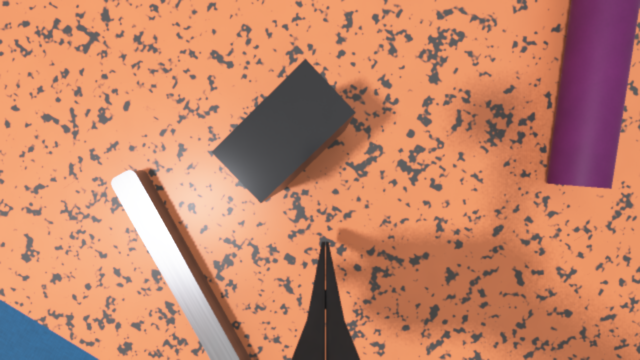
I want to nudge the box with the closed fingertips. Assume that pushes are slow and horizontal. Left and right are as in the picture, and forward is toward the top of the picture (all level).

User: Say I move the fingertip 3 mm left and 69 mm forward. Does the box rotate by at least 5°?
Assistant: Yes

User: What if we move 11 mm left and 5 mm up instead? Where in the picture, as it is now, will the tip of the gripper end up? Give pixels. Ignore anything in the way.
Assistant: (307, 249)

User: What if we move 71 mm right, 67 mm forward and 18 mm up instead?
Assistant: (451, 141)
